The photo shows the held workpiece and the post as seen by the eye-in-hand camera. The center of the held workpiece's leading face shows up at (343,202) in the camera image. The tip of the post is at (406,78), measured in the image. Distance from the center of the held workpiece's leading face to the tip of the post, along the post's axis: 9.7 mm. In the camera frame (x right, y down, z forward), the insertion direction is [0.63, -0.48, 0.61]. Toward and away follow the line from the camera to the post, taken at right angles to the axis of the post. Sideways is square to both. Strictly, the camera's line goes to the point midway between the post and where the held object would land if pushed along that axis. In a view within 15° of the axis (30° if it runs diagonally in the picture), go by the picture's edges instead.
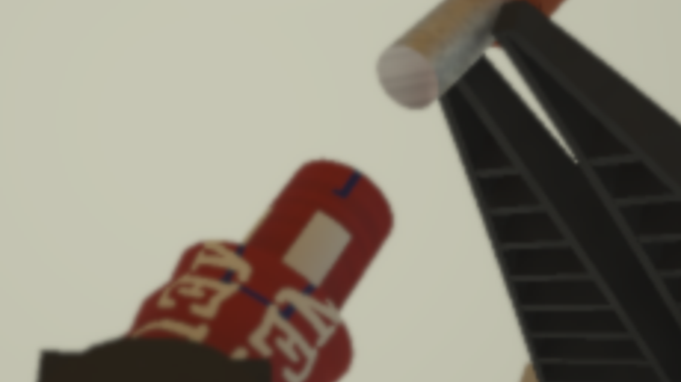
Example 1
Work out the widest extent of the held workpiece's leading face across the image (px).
113
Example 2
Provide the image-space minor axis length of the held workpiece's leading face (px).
71
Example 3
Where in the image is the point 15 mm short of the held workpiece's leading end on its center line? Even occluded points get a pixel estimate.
(279,291)
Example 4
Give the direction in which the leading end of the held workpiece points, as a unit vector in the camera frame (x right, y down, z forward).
[0.53, -0.59, 0.61]
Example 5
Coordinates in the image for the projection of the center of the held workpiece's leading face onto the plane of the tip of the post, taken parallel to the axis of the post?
(386,159)
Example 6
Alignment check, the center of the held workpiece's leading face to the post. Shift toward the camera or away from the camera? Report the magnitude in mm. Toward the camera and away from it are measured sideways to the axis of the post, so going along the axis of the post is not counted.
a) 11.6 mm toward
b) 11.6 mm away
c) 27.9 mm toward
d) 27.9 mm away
a
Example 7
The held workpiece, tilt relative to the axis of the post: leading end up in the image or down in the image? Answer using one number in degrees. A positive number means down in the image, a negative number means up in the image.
-8
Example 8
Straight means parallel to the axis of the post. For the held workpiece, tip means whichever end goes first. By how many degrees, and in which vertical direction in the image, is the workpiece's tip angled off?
8° up
